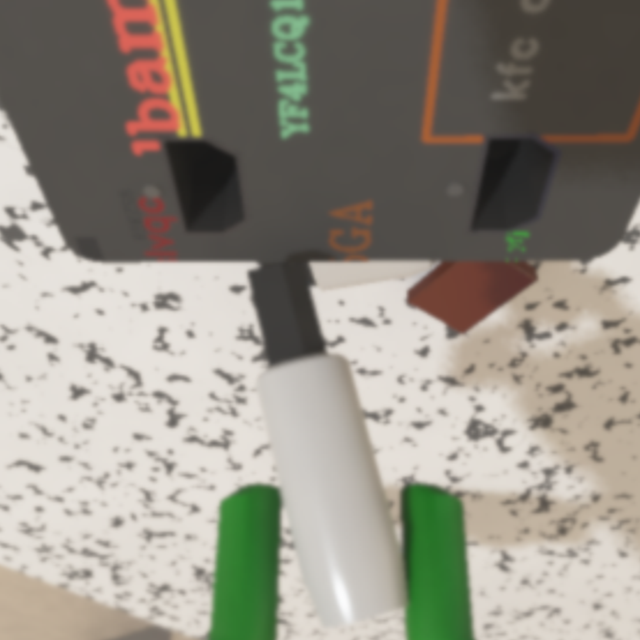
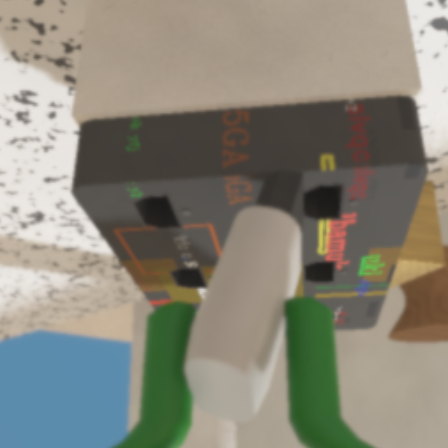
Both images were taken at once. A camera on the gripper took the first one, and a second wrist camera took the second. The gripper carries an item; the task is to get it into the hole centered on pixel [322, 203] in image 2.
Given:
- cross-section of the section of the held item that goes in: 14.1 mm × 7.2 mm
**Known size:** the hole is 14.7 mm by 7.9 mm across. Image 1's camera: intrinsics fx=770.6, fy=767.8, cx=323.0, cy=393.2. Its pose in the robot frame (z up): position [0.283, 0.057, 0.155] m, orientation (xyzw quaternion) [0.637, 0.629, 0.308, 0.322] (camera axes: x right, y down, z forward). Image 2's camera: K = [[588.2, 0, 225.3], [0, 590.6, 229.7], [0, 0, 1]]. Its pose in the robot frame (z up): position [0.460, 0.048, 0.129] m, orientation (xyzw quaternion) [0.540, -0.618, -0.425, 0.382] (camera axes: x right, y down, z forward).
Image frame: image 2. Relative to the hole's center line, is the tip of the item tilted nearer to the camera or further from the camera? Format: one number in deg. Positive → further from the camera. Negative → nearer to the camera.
19
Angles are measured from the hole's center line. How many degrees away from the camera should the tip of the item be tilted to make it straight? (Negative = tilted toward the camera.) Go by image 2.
-19°
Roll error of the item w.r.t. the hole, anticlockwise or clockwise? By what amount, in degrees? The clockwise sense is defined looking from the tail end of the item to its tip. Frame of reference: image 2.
0°
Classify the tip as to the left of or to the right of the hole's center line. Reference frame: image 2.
left
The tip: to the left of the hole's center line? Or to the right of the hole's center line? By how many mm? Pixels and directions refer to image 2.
left, 7.3 mm
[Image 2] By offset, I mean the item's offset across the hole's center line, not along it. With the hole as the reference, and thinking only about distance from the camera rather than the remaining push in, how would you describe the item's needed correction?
Further from the camera
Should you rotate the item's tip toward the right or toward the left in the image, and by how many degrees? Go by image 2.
Toward the left, 14°
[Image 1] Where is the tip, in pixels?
x=277, y=284
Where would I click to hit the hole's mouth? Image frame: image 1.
x=208, y=189
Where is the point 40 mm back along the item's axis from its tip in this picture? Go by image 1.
x=356, y=591
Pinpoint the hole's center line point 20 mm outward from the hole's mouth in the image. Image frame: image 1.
x=191, y=324
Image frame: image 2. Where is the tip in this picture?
x=285, y=197
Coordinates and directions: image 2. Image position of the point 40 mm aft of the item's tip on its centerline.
x=225, y=375
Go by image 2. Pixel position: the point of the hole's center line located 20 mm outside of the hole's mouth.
x=329, y=291
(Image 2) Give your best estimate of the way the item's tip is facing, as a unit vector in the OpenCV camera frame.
[0.29, -0.70, 0.65]
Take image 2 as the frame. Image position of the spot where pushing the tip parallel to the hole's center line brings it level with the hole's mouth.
x=284, y=176
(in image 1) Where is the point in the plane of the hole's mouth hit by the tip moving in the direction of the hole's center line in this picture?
x=279, y=256
